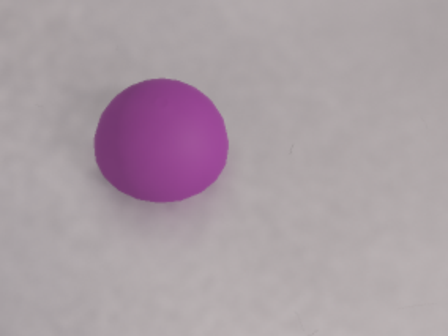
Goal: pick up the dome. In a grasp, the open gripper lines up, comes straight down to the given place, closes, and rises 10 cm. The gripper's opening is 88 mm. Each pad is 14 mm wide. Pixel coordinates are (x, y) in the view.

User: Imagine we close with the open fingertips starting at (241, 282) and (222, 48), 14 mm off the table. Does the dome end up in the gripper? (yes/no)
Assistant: no
